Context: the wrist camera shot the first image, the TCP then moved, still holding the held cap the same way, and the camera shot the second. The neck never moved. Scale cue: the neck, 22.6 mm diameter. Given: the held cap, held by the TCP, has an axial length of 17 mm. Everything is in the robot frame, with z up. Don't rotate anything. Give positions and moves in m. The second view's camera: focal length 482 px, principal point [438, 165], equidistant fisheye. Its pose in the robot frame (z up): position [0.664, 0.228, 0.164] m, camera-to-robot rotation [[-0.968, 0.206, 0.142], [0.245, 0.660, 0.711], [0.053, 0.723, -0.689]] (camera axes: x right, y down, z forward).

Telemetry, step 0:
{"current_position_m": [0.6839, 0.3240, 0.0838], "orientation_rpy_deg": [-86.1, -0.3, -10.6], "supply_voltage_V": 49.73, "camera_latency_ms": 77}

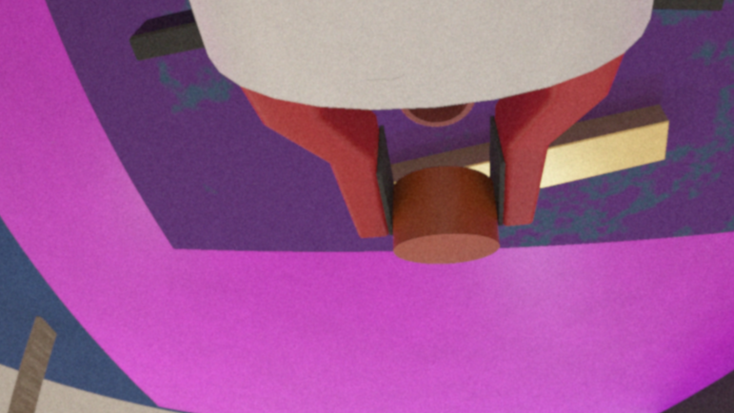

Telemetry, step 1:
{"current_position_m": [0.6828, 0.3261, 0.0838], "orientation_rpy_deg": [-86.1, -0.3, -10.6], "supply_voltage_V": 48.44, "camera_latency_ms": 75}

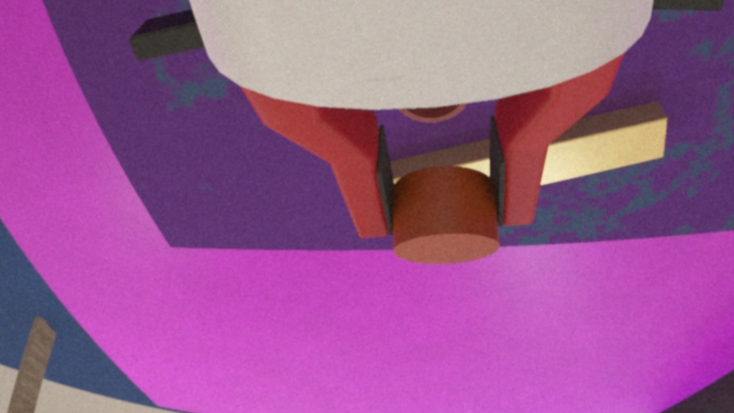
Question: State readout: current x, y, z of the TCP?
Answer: [0.6828, 0.3261, 0.0838]
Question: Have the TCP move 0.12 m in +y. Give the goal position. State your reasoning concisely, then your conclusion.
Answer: Now at [0.6828, 0.3261, 0.0838]
Move by [0.0000, 0.1200, 0.0000]
x: 0.6828 + 0.0000 = 0.6828
y: 0.3261 + 0.1200 = 0.4461
z: 0.0838 + 0.0000 = 0.0838
Final answer: [0.6828, 0.4461, 0.0838]
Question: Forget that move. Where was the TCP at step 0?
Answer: [0.6839, 0.3240, 0.0838]
